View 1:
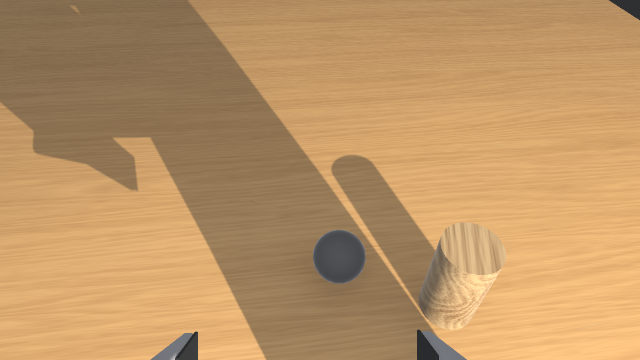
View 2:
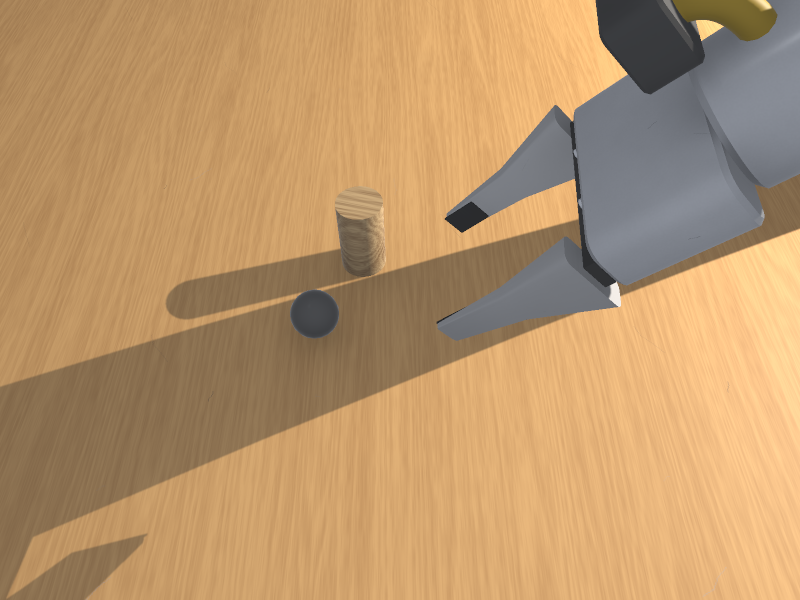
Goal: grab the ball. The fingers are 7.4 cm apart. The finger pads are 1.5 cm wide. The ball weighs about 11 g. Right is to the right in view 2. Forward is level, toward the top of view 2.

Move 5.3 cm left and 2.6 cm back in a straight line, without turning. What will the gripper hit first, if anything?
Nothing
